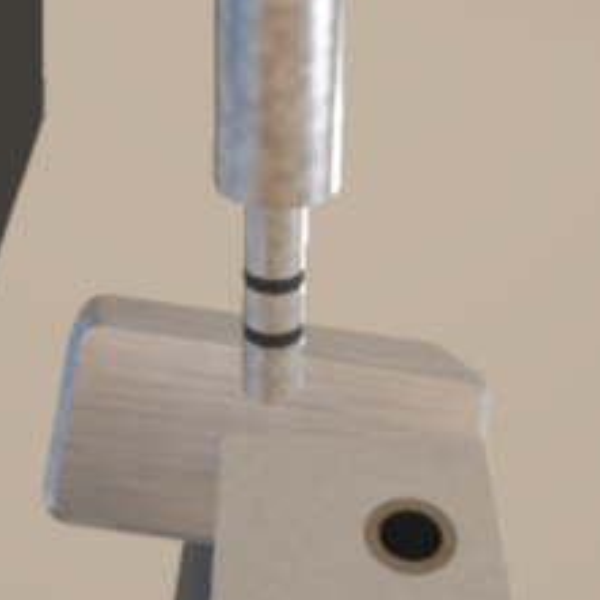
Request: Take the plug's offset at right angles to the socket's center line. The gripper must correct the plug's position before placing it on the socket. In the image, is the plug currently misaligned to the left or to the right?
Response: To the left
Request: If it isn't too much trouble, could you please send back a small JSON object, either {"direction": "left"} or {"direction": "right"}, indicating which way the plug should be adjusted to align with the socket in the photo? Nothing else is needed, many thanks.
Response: {"direction": "right"}
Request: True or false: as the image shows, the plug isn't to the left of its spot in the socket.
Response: False
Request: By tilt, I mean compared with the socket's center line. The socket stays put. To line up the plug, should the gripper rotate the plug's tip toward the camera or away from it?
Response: Rotate the tip 9° away from the camera.
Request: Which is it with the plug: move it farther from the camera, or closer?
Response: Move it closer to the camera, 2.1 mm.
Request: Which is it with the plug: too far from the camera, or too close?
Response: Too far from the camera, 2.1 mm.
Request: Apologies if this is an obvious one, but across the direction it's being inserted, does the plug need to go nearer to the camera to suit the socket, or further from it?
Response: nearer
